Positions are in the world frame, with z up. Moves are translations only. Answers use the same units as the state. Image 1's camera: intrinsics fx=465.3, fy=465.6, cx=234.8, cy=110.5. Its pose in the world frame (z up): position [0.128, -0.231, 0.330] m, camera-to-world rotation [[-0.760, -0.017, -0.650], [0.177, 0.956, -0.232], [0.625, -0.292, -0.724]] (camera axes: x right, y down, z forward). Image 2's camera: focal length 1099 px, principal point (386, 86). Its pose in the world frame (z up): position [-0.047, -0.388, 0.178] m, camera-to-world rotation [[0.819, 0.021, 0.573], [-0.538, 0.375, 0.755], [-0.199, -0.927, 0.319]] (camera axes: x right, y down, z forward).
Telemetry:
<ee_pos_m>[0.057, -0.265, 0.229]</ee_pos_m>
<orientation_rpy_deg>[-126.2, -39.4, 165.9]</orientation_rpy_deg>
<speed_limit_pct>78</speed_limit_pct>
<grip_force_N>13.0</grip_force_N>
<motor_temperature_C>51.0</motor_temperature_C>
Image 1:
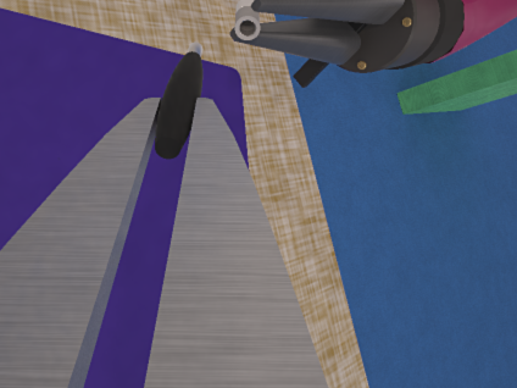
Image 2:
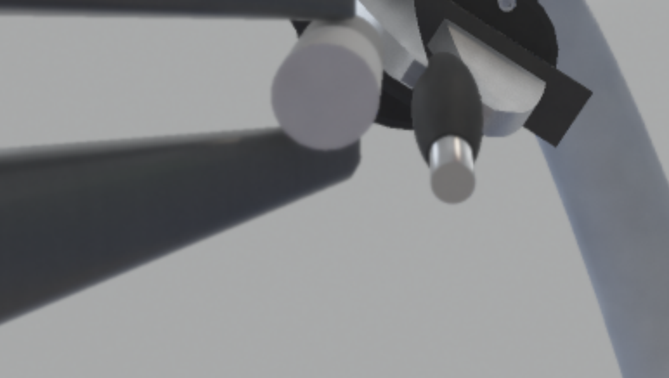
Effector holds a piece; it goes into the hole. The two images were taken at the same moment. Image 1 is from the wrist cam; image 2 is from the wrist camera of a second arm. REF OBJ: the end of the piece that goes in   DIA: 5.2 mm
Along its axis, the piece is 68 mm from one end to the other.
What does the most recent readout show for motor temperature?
51.0 C
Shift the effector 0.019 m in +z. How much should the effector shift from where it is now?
[0.000, 0.000, 0.019]
